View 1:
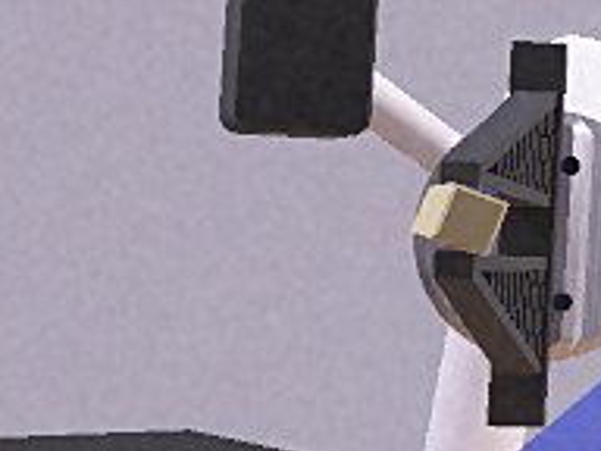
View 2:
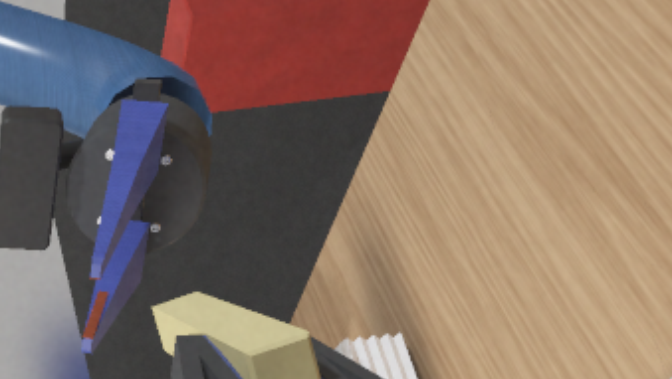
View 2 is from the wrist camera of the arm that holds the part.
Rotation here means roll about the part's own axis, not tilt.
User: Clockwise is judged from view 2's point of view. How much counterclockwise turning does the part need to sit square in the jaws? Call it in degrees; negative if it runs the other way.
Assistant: -18
